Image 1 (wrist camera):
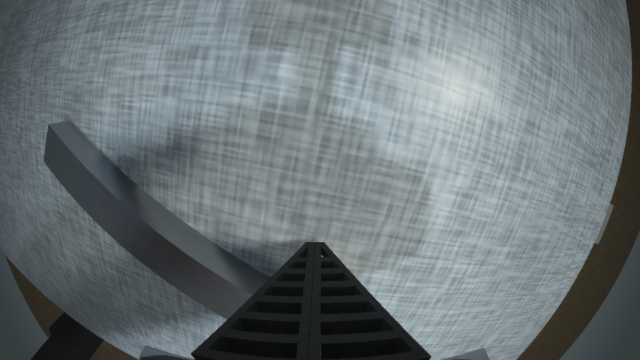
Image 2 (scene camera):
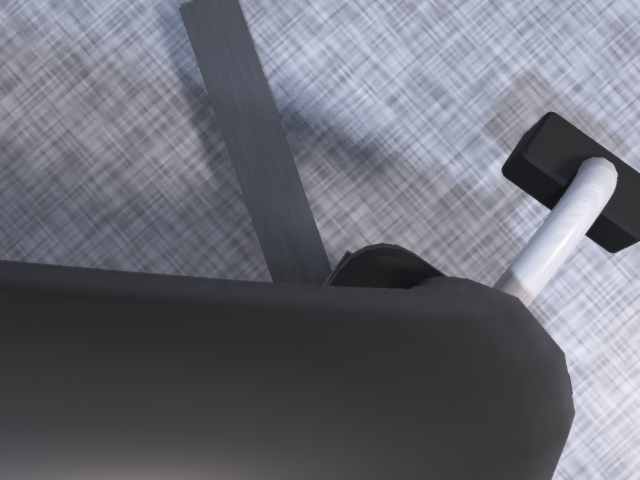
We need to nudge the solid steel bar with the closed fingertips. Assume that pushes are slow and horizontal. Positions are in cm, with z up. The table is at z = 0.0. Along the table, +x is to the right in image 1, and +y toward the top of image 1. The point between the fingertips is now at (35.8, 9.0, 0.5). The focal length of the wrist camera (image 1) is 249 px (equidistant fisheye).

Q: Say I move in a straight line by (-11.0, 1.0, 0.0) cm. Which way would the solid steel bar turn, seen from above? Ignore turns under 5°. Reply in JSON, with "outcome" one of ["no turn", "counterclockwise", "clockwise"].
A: {"outcome": "no turn"}

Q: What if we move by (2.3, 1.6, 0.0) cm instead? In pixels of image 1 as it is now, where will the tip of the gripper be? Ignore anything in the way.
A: (361, 216)

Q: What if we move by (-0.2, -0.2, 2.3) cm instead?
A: (309, 274)
